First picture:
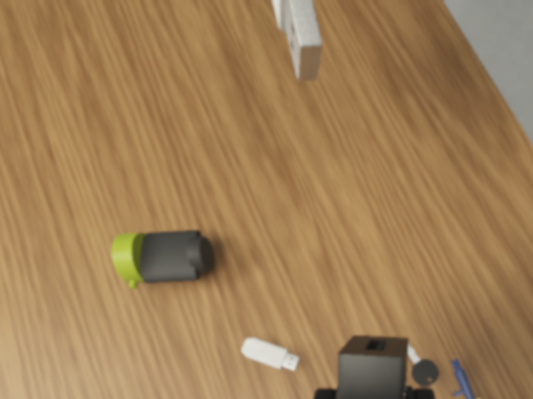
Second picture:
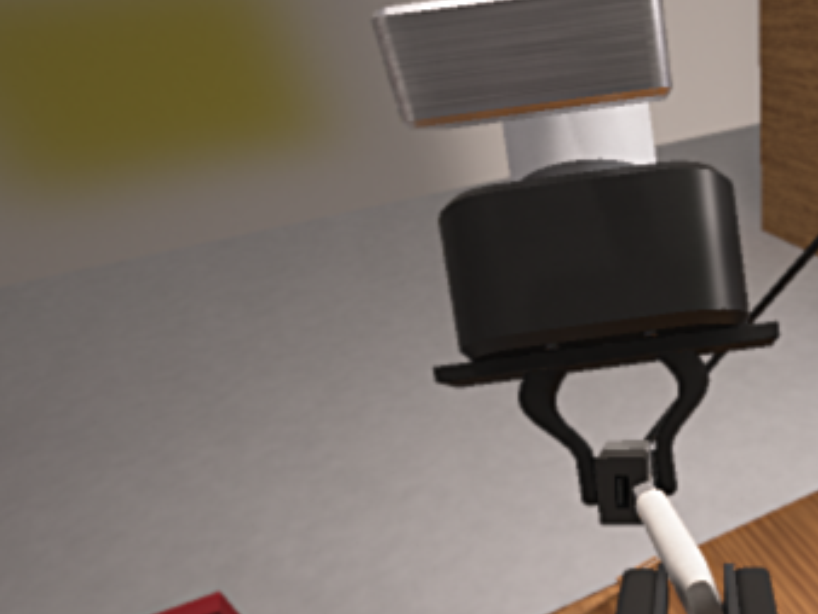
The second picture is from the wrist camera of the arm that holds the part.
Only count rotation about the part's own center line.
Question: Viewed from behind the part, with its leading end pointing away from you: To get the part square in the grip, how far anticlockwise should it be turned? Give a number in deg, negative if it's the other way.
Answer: -20
